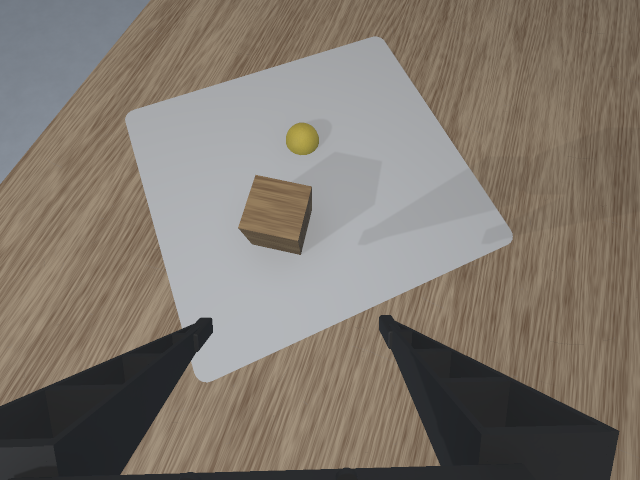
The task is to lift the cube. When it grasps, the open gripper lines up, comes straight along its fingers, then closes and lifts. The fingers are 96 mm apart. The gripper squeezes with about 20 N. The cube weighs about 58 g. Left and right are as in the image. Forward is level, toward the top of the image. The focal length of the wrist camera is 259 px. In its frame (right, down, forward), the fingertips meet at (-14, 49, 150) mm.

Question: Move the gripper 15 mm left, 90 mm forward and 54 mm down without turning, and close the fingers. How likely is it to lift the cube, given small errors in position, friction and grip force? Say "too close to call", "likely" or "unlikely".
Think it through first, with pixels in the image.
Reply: Open fingertips: (230, 215) and (340, 214)
Their height above the table: 17 mm
Way in: clear.
The fingers overlap it by 33 mm from their tips.
Width at the pads: 48 mm
Once gripped, the pads press on it about 10° from head-on.
Weight: about 58 g
Center of mass: (279, 217)
The pads can hold that.
Answer: likely
